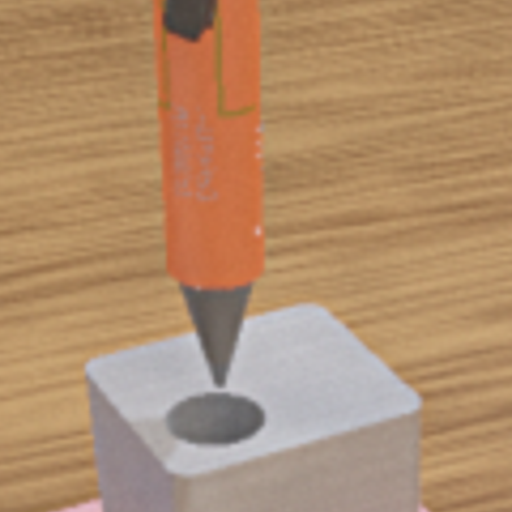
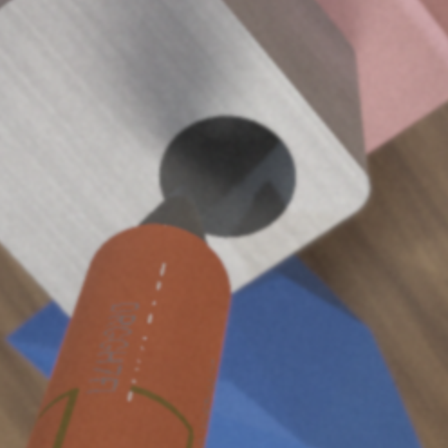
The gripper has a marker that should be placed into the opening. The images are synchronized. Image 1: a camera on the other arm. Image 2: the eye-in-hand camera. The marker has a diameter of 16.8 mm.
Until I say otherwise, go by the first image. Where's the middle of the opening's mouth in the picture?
[215, 418]
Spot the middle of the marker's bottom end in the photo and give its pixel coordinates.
[220, 386]
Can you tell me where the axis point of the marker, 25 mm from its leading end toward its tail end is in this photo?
[215, 256]
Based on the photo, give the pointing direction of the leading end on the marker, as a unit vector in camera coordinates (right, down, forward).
[-0.04, 0.80, 0.59]
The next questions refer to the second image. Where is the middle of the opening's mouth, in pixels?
[227, 177]
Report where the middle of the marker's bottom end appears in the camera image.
[183, 191]
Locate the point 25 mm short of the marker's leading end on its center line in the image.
[155, 299]
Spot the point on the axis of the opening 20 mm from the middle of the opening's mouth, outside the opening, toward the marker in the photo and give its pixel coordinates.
[221, 260]
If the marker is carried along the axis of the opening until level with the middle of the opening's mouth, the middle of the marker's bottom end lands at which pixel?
[185, 178]
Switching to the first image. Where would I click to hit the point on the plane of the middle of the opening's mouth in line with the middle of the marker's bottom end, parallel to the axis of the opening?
[221, 402]
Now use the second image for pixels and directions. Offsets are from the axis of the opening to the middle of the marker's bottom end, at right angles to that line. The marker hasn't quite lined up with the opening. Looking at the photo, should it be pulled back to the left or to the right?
It should be pulled back to the right.
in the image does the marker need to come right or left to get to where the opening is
right
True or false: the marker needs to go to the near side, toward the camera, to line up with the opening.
True
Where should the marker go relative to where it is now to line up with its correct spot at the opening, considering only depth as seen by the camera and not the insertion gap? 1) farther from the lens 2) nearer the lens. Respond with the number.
2
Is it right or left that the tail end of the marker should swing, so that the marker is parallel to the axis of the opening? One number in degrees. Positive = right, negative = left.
+4
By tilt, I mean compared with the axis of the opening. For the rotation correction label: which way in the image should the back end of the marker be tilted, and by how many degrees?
Right, 4°
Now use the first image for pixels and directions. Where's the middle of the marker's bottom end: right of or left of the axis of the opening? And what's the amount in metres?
0.0012 m right
